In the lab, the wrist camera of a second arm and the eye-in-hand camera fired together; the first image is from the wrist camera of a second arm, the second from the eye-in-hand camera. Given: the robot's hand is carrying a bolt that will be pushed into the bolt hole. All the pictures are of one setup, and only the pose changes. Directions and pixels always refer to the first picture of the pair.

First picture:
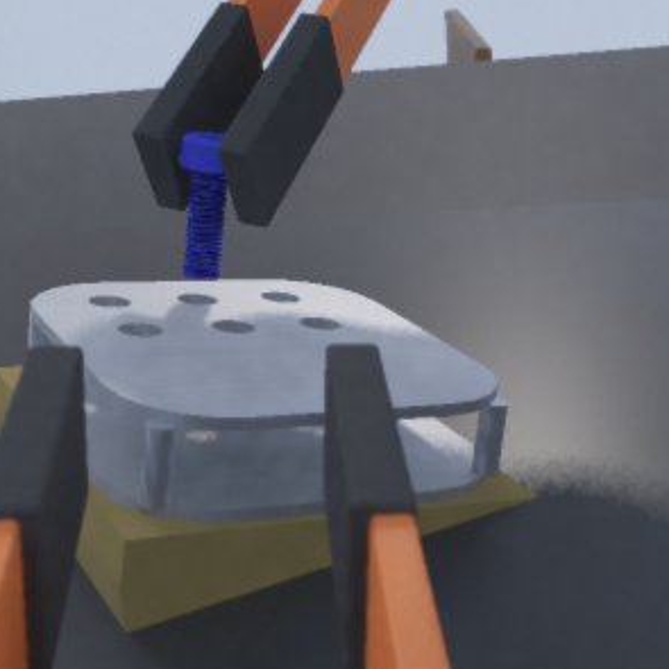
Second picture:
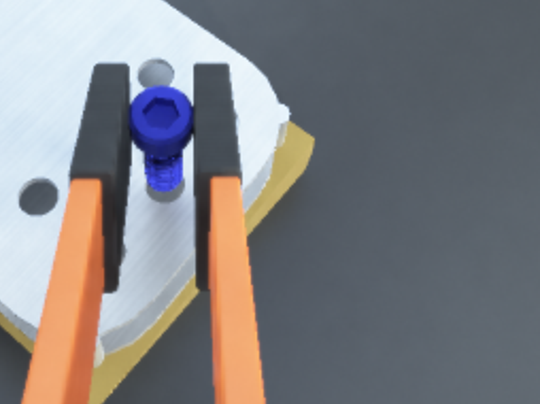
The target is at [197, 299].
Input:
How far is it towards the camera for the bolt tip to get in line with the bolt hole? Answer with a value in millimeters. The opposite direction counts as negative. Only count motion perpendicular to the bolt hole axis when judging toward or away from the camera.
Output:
0.0
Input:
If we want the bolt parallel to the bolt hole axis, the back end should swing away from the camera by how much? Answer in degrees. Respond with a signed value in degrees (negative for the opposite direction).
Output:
0
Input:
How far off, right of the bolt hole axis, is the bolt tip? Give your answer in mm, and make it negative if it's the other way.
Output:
0.2
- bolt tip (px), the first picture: [200, 275]

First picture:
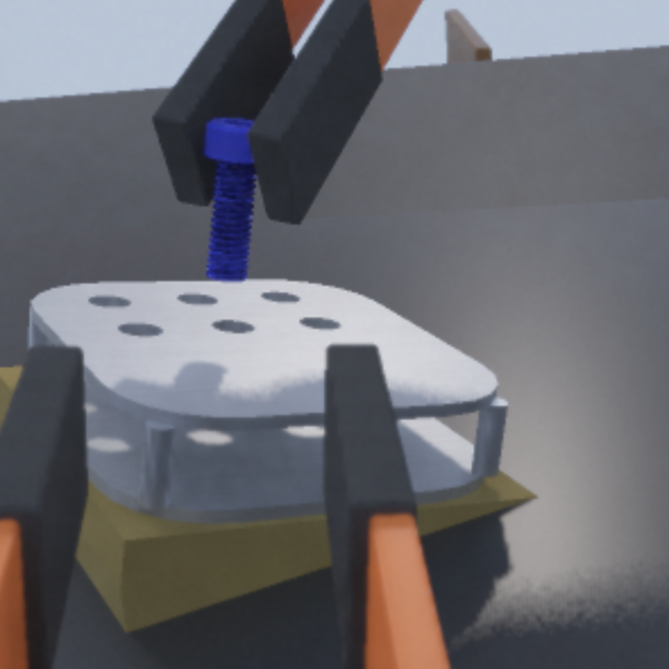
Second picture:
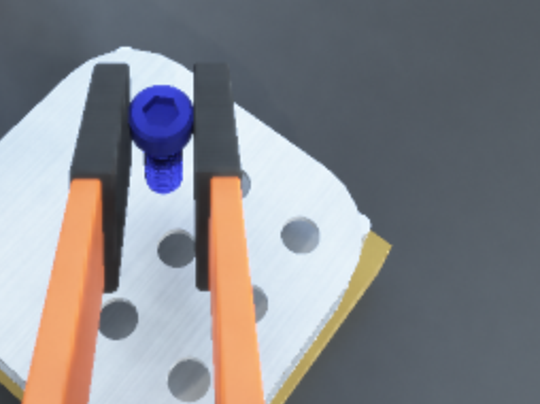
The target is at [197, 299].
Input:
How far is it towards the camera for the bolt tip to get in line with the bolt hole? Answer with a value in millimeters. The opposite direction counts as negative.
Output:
-28.2
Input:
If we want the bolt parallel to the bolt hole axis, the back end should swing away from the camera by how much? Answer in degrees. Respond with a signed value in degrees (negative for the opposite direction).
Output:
0
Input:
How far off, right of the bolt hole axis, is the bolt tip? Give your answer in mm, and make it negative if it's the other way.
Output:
5.2
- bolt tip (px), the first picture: [226, 277]

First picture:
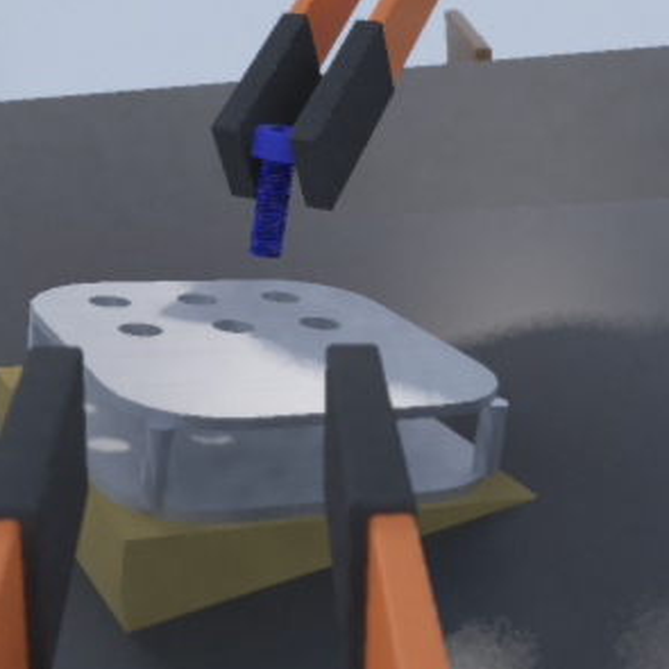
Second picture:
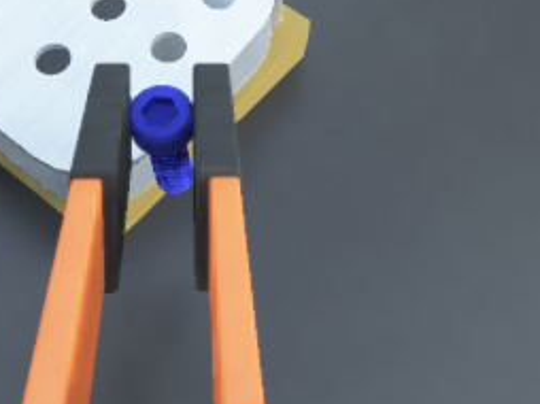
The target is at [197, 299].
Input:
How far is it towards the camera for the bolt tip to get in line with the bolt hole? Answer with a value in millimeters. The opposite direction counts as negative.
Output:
31.8
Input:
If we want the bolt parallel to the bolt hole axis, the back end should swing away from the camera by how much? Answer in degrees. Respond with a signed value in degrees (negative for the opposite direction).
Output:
1
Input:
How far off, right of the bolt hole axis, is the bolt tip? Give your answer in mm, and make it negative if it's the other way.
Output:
13.6
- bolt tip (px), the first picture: [264, 254]

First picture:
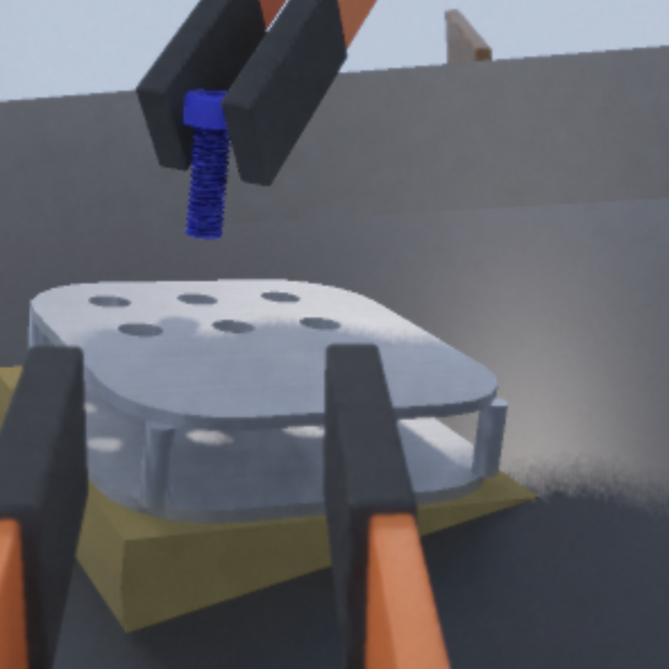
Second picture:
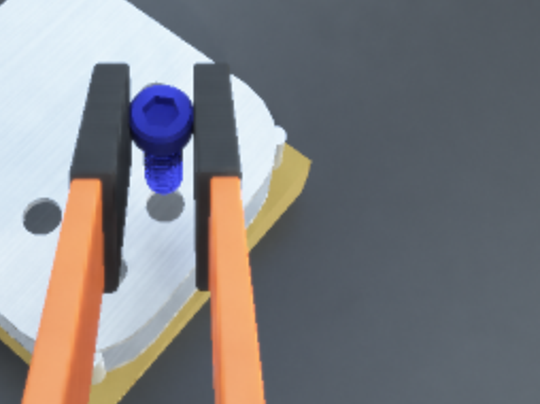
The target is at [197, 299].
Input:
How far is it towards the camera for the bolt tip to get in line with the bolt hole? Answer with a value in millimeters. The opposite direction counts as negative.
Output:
0.0
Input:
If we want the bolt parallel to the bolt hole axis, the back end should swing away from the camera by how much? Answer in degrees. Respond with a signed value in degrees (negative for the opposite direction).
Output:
0
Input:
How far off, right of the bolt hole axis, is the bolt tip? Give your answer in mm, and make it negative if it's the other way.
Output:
0.0
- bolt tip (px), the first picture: [203, 234]

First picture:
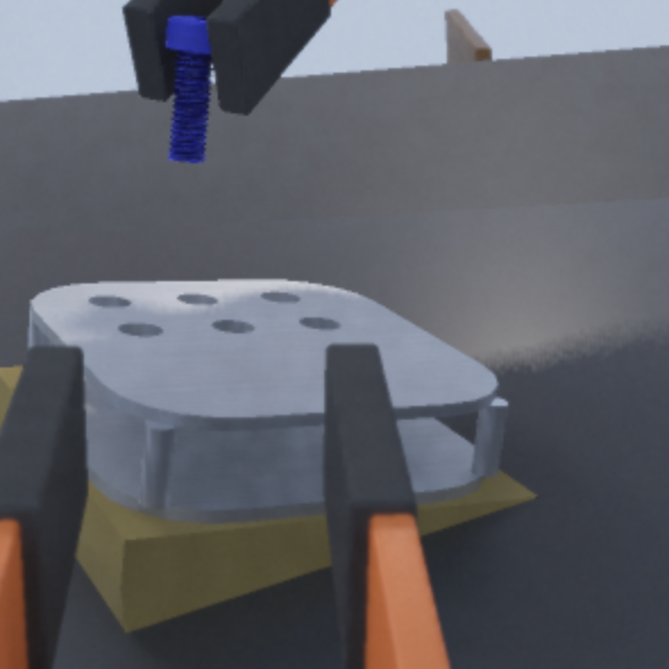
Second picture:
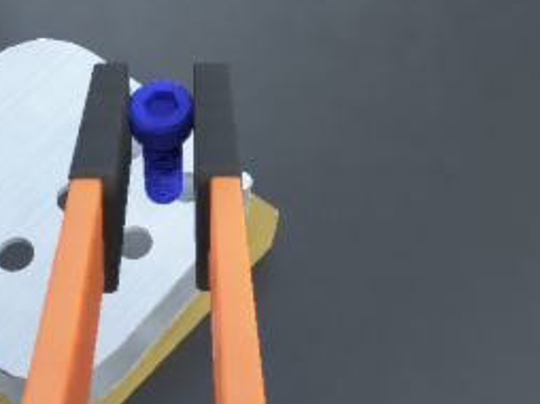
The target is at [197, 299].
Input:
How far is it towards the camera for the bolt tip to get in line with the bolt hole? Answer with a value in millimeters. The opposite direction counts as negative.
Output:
6.6
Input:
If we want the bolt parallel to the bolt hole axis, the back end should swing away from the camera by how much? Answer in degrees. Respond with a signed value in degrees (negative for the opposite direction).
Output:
0
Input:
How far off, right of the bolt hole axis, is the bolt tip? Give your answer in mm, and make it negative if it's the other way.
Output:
-4.9
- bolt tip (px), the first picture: [186, 159]
